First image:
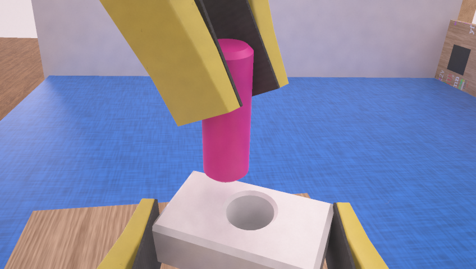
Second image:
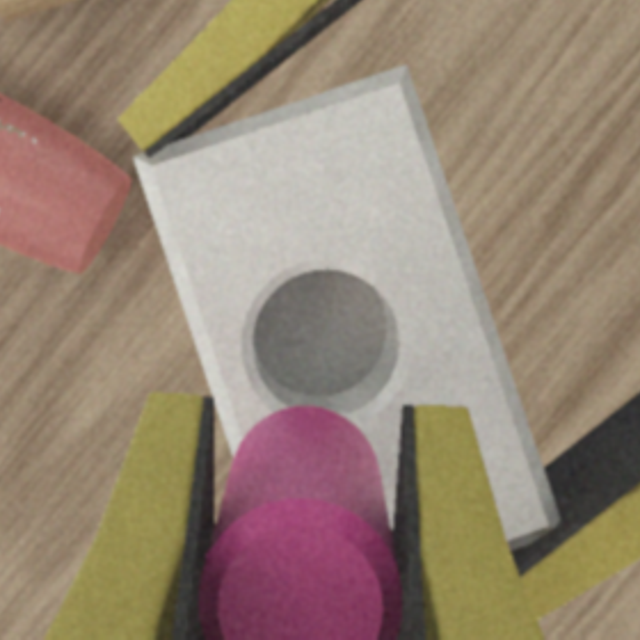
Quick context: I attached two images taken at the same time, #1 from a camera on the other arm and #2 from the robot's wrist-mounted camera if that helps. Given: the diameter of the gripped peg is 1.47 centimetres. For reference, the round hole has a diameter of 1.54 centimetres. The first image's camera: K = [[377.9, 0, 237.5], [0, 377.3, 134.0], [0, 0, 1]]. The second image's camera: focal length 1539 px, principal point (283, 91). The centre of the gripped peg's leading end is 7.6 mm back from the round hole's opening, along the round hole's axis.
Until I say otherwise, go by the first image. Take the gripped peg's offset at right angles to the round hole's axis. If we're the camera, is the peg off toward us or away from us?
away from us
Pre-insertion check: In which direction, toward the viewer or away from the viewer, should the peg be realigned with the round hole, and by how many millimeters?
Toward the viewer, 10 mm
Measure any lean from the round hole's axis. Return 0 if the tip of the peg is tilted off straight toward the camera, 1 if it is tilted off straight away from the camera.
0
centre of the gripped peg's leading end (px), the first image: (226, 171)
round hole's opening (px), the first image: (250, 209)
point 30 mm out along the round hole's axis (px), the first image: (249, 129)
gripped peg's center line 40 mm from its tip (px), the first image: (226, 52)
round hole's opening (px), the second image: (326, 344)
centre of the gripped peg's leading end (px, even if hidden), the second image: (305, 478)
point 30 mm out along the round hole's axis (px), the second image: (348, 392)
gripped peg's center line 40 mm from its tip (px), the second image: (300, 598)
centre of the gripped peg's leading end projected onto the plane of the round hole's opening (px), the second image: (301, 461)
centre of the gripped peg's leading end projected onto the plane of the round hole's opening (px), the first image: (226, 189)
